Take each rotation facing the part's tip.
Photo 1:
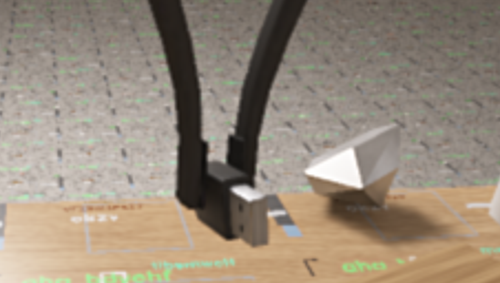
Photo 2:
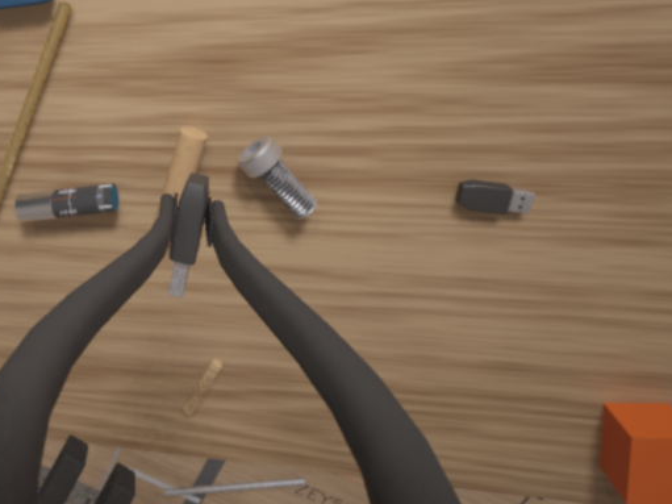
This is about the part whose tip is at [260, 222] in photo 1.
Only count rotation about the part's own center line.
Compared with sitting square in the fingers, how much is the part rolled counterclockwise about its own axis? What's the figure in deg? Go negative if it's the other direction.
8
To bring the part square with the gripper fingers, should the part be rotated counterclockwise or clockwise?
clockwise
